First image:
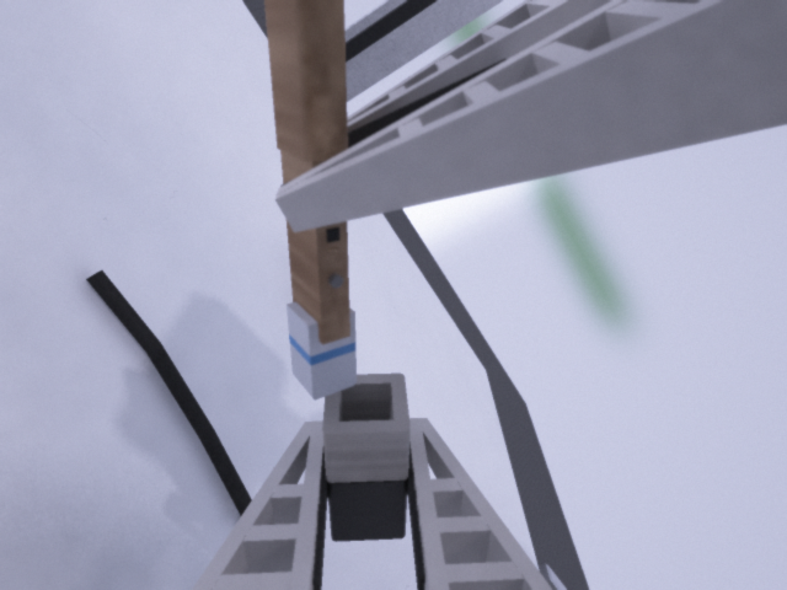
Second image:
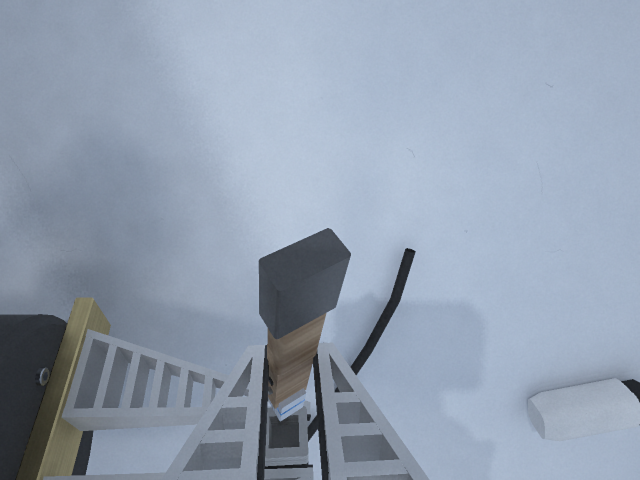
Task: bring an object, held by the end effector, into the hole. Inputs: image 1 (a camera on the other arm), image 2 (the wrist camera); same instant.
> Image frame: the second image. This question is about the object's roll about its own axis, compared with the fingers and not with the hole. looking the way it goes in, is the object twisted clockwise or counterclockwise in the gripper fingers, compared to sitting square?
counterclockwise
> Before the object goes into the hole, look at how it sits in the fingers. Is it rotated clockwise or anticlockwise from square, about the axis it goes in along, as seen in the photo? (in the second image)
It's rotated anticlockwise from square.
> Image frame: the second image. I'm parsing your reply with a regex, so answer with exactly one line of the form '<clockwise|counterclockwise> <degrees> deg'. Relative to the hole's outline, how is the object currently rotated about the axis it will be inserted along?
counterclockwise 30 deg
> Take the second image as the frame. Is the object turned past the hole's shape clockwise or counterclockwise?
counterclockwise
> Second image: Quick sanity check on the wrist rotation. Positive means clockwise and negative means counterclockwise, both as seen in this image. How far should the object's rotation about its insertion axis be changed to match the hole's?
30°
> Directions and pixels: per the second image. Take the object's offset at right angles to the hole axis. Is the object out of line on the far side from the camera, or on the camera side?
On the far side from the camera, 6.2 mm.
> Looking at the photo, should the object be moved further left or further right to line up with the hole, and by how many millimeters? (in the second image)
Further left, 1.5 mm
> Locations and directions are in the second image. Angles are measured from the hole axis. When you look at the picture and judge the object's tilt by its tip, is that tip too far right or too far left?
The tip is too far left.
